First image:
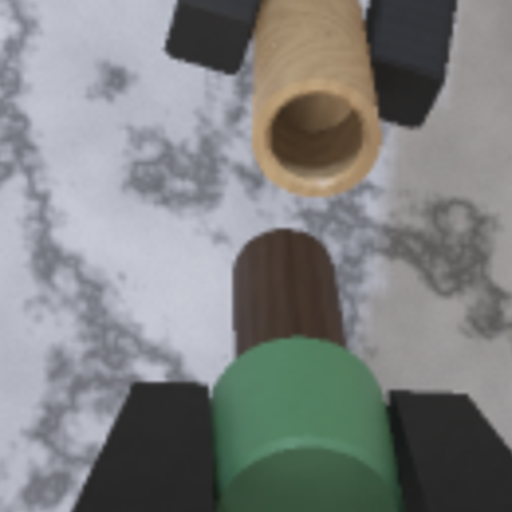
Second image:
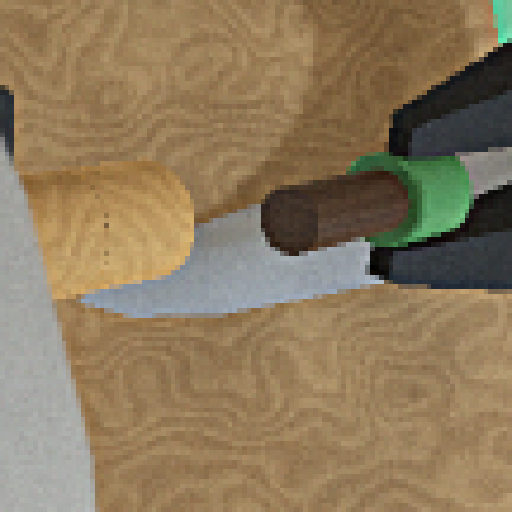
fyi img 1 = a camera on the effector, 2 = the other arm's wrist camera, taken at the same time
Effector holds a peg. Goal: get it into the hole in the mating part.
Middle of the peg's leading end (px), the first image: [283, 274]
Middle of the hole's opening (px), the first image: [316, 139]
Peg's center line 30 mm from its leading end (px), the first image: [302, 485]
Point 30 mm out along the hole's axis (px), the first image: [326, 284]
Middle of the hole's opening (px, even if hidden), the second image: [147, 218]
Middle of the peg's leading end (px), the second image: [288, 221]
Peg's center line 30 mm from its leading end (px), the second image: [414, 192]
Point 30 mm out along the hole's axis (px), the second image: [299, 193]
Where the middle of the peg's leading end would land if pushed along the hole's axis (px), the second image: [142, 248]
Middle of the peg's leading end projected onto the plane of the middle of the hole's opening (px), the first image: [281, 137]

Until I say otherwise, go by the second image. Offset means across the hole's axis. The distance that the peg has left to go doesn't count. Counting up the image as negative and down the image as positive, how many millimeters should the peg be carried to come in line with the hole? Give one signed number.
-3 mm

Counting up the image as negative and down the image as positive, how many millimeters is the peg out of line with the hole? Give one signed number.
+3 mm

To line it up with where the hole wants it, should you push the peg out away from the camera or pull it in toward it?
Pull in
